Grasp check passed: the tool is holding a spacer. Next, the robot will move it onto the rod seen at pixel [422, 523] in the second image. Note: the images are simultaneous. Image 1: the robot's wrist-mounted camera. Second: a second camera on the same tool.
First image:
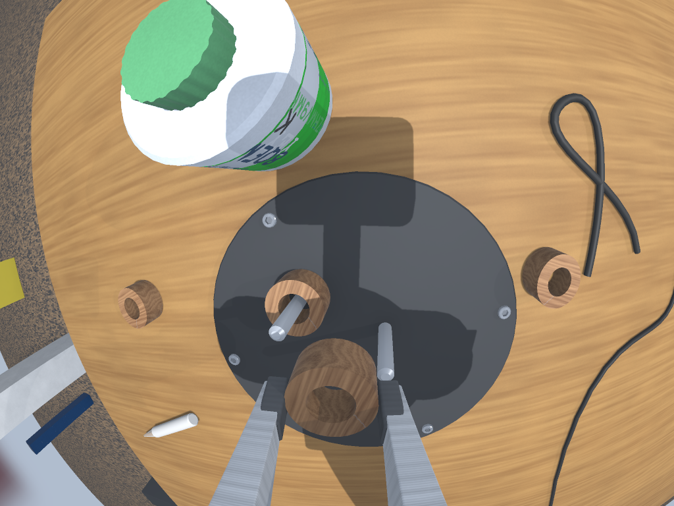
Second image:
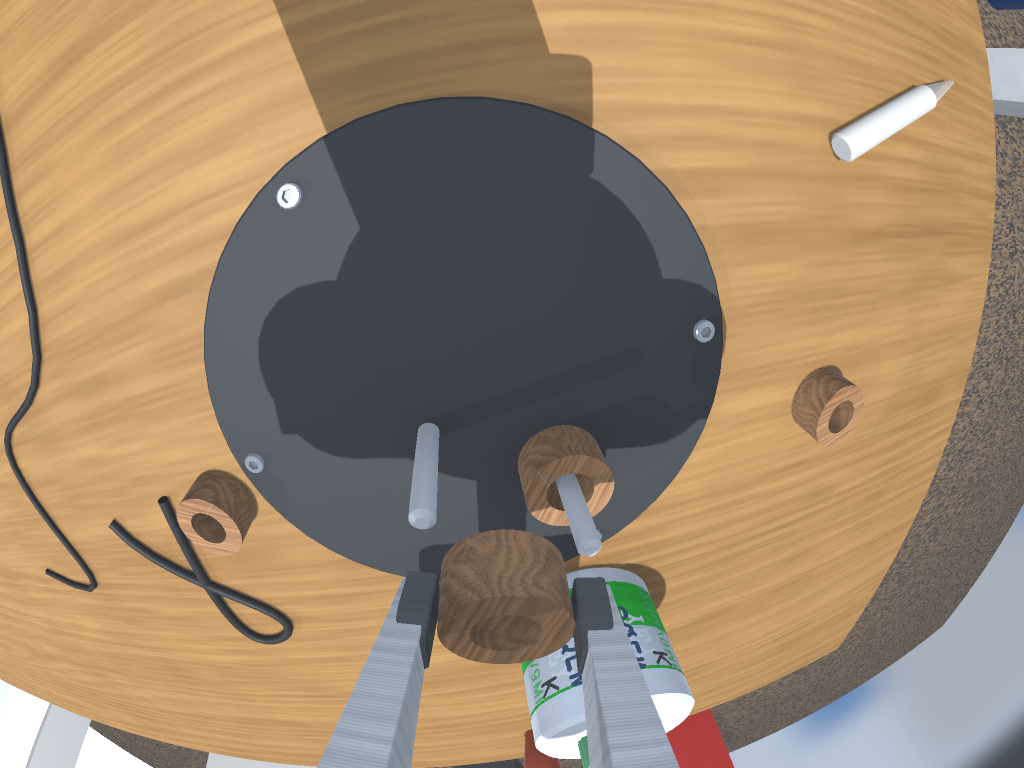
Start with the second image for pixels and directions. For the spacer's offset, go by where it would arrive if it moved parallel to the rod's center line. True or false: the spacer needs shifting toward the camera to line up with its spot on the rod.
True

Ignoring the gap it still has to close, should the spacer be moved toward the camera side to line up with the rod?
Yes

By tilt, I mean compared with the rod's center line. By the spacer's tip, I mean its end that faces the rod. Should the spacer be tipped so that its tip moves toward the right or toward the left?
Its tip should move toward the left.

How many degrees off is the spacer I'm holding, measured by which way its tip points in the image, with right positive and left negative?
3°
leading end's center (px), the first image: (335, 373)
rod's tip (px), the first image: (385, 377)
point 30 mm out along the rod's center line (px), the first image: (385, 441)
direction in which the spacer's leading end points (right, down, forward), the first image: [0.07, -0.22, 0.97]
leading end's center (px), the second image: (502, 570)
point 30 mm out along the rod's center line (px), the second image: (417, 643)
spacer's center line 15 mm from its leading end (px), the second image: (506, 629)
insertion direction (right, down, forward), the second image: [-0.13, -0.45, 0.88]
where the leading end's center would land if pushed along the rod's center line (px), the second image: (498, 541)
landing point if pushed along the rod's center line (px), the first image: (339, 358)

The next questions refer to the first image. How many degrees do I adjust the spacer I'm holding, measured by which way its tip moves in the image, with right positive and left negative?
3°

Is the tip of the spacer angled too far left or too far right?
Too far left
